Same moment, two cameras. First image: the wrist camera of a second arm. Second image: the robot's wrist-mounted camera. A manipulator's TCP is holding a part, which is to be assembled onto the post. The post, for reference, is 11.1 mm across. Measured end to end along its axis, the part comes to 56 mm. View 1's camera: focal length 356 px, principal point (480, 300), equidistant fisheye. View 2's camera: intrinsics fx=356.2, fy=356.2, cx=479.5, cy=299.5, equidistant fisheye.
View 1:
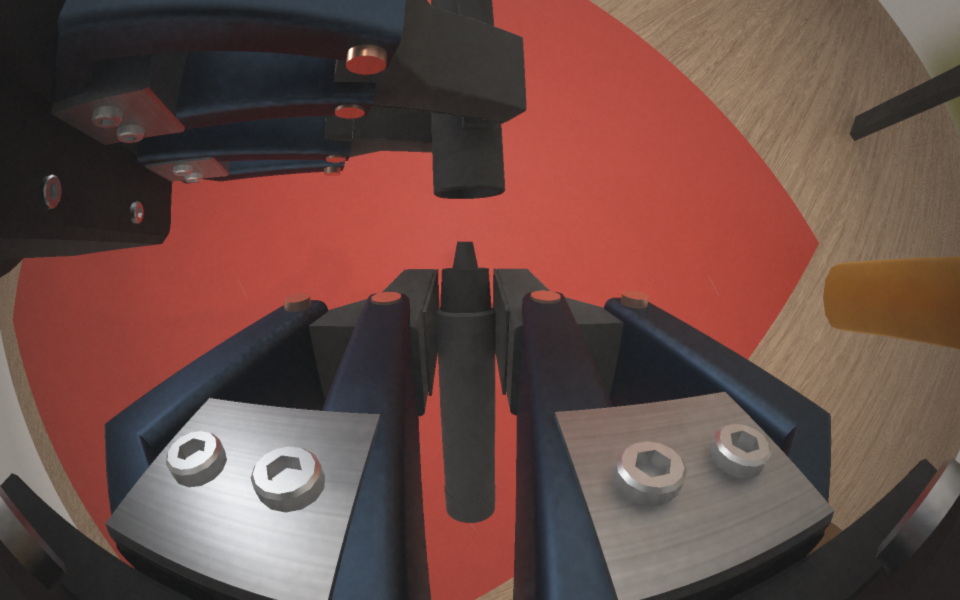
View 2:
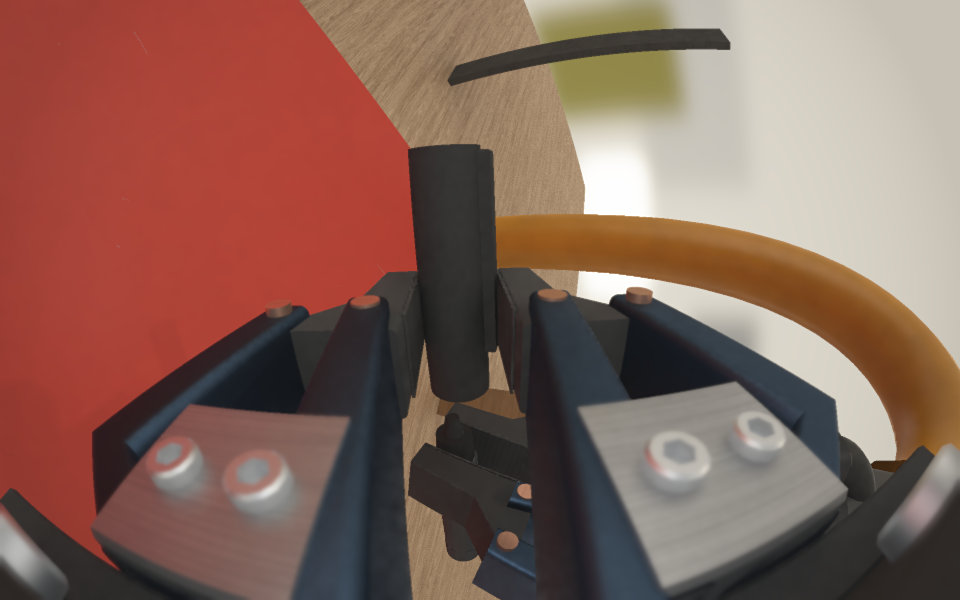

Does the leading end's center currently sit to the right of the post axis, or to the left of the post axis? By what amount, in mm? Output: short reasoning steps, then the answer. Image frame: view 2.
Leading end at (460, 385), post at (452, 416)
Gap along the axis ≈ 9.9 mm
Pushed straight on, it lands at (461, 416)
Its miss has a component of 9.3 px to the right
Scale that way ≈ 3.76 px/mm
Offset = 9.3 / 3.76 = 2.5 mm
=> right, 2.5 mm

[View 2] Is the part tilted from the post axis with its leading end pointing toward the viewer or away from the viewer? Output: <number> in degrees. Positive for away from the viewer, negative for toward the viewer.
1

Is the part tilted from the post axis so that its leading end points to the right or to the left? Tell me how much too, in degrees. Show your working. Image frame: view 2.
Leading end at (460, 385)
50 mm back along its center line: (445, 177)
If it were straight, that would be at (452, 177)
The difference has a component of 7.1 px to the left
At about 4.85 px/mm, that's 7.1 / 4.85 = 1.5 mm
Its tail end leans asin(1.5 / 50) = 2° that way, so its leading end points to the right
=> right, 2°

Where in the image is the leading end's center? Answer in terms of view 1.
(469, 193)

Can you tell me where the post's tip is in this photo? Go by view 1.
(465, 241)

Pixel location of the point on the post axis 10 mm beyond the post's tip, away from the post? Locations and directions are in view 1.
(464, 194)

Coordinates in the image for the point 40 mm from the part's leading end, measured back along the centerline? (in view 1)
(462, 32)

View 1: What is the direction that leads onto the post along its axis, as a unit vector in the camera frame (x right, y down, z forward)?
[0.01, 0.99, 0.14]

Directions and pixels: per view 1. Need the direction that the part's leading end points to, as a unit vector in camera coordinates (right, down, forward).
[0.05, 0.99, 0.12]

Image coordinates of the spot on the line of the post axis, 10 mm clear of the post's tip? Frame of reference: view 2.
(450, 385)

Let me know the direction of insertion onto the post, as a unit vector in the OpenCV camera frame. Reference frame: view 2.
[0.01, 0.94, 0.34]

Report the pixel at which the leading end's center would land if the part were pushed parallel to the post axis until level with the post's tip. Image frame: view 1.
(469, 241)

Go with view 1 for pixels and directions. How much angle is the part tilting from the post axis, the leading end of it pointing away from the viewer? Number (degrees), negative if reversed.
-1
